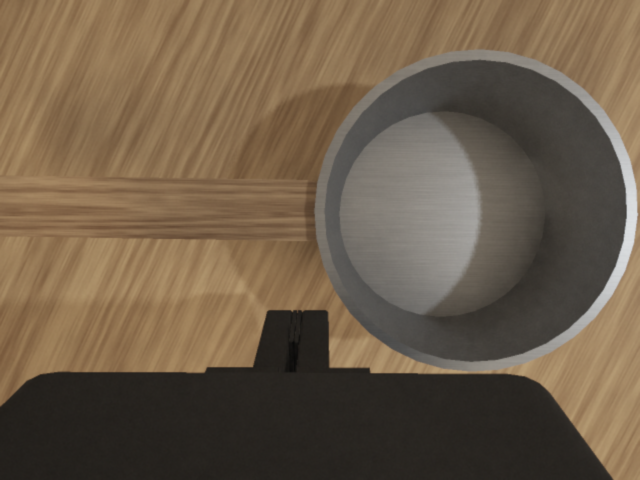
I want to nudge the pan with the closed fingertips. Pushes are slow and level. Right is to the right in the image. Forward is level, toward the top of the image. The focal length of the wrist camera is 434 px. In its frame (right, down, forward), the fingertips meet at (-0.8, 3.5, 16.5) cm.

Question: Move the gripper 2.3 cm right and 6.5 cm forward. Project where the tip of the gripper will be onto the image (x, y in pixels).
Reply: (360, 159)

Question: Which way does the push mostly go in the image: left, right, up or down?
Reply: up

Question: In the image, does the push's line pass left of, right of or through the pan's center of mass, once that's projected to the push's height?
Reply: Left of it

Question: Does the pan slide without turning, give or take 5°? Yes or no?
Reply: No

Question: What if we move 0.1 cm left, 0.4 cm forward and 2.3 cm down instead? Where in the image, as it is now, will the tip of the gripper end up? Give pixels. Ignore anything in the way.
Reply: (297, 310)

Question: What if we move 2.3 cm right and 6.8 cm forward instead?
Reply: (358, 151)
